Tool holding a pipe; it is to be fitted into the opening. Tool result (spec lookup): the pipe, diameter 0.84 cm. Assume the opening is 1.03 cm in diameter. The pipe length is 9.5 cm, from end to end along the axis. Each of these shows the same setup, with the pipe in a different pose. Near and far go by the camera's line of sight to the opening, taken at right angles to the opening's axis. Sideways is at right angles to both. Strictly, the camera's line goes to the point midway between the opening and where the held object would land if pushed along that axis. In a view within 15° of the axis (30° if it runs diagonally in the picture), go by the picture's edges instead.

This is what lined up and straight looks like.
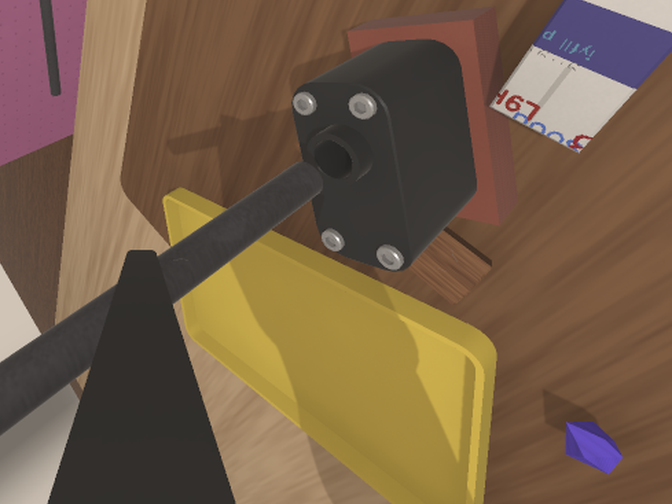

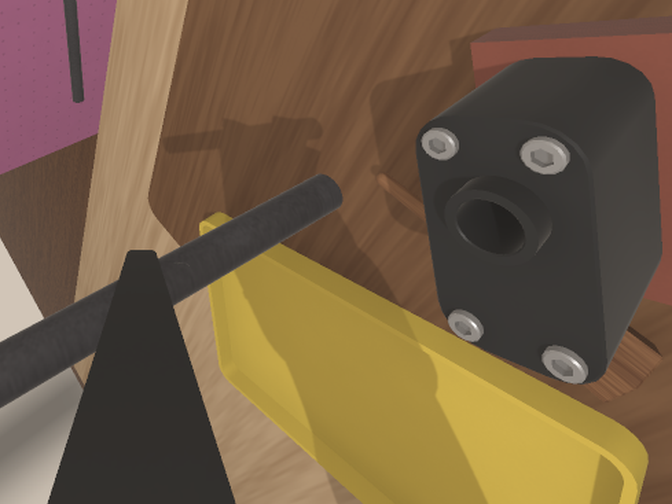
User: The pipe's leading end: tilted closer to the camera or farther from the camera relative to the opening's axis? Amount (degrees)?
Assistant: 2 degrees closer

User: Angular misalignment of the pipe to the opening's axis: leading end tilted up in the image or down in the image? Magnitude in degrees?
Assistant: 4 degrees down

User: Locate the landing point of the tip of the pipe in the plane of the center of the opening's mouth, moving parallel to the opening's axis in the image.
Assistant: x=332, y=187

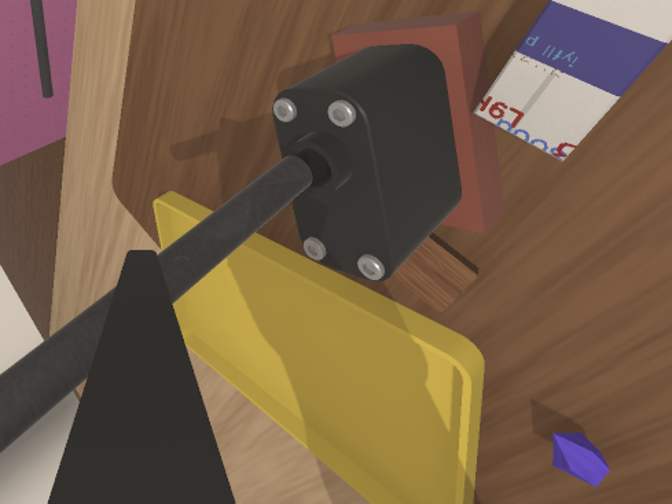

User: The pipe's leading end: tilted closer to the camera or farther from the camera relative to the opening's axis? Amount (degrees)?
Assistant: 2 degrees farther

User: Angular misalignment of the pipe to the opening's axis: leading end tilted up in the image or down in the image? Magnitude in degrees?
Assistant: 3 degrees up

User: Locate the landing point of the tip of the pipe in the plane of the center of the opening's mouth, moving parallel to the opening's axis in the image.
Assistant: x=306, y=164

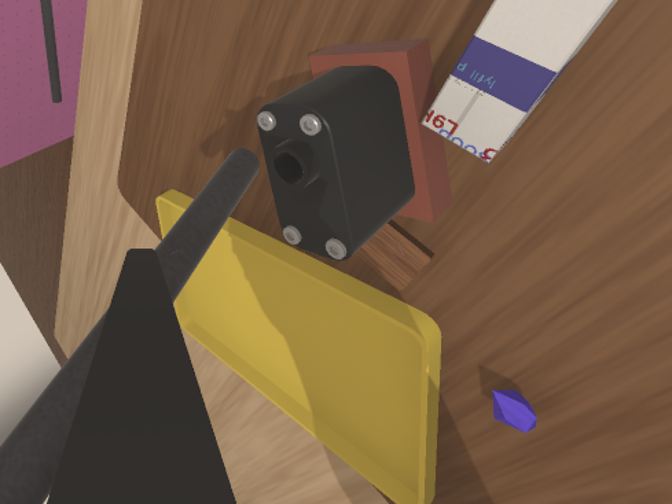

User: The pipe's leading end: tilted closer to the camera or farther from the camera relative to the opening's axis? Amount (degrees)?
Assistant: 16 degrees farther

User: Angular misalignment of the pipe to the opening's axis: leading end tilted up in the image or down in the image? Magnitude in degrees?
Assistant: 14 degrees up

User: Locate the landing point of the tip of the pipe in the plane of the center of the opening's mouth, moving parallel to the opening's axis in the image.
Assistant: x=293, y=132

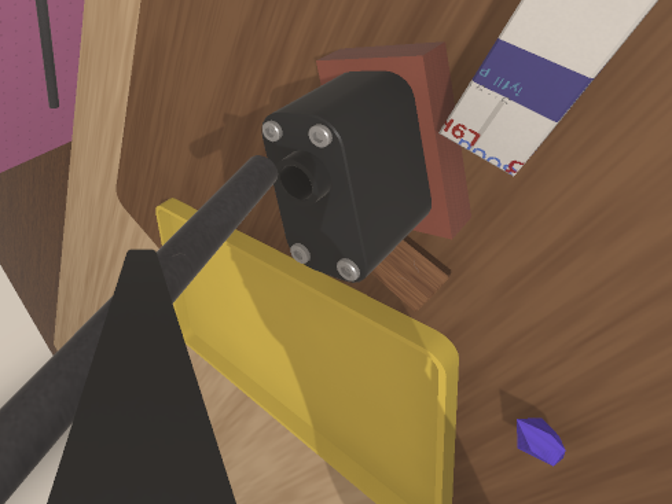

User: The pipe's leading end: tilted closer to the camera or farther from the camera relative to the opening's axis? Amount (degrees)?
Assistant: 12 degrees farther

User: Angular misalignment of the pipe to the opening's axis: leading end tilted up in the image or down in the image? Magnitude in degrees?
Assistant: 9 degrees up

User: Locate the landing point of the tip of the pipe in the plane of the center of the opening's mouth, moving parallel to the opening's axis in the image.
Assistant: x=292, y=150

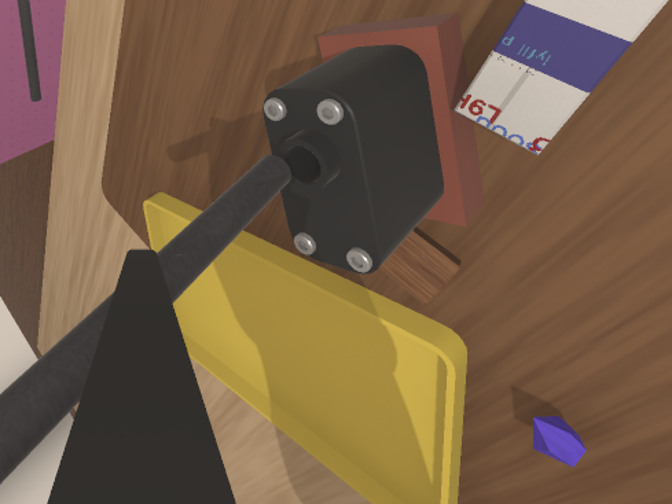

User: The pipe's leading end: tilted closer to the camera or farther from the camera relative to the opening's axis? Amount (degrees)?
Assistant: 7 degrees farther

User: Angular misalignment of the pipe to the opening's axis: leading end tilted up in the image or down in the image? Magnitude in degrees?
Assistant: 6 degrees up

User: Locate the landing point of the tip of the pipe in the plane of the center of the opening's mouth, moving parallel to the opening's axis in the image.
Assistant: x=288, y=160

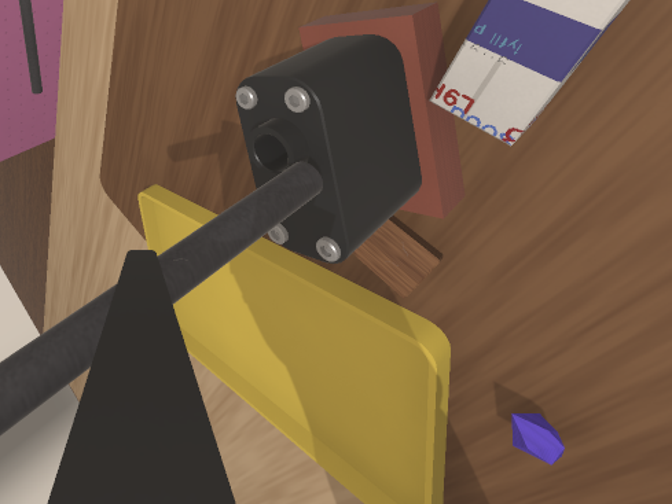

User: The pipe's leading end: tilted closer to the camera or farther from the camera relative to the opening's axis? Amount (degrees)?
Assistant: 0 degrees

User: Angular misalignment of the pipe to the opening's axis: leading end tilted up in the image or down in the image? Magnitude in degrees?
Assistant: 0 degrees

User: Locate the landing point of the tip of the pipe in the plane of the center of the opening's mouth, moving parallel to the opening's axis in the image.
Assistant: x=307, y=177

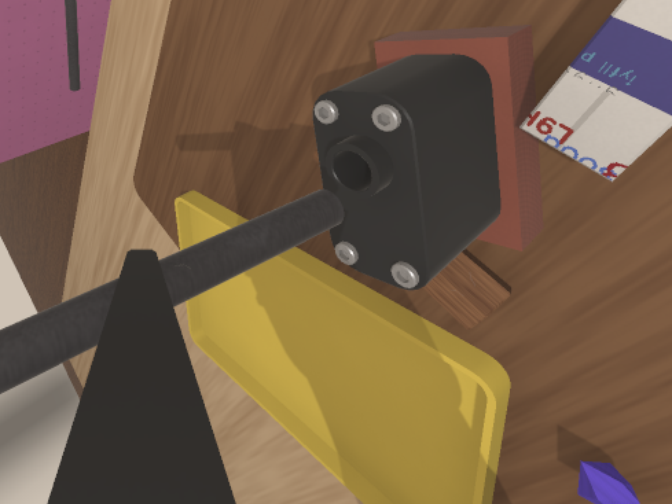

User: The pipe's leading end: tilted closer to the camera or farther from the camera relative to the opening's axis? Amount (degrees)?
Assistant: 0 degrees

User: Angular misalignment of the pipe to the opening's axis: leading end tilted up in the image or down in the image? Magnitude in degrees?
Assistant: 5 degrees down

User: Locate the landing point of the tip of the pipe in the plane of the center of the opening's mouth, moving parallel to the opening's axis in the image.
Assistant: x=359, y=187
